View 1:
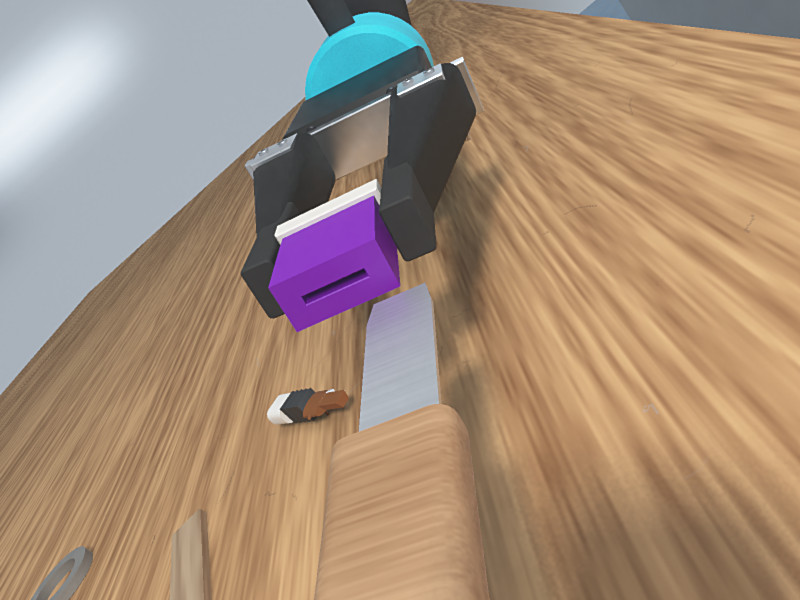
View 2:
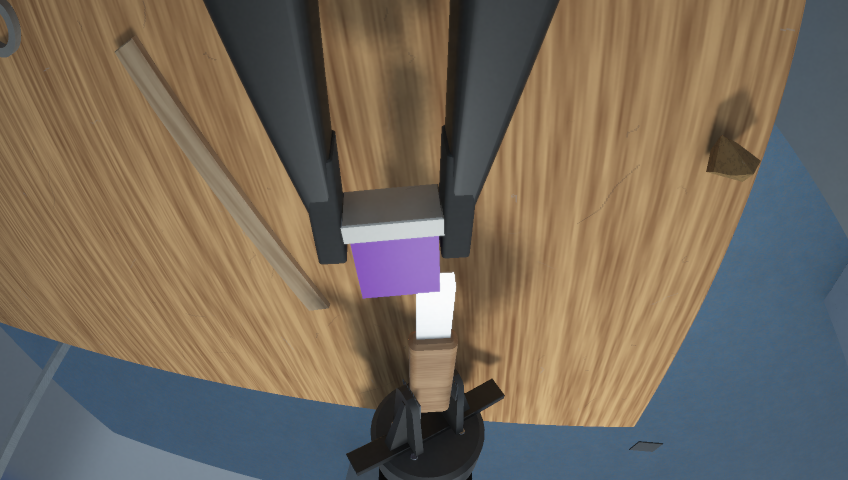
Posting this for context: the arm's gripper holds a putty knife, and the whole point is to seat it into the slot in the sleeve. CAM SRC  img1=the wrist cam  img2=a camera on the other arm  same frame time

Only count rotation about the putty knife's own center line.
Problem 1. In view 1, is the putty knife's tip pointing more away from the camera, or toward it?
Away
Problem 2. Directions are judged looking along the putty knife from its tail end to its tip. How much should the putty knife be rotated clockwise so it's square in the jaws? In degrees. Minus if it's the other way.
26
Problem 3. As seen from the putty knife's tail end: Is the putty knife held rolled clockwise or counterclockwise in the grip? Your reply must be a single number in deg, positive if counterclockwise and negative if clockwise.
26
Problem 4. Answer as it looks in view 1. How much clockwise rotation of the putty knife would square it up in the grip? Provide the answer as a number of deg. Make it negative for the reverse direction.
26
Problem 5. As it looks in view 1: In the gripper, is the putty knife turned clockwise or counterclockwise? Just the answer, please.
Counterclockwise
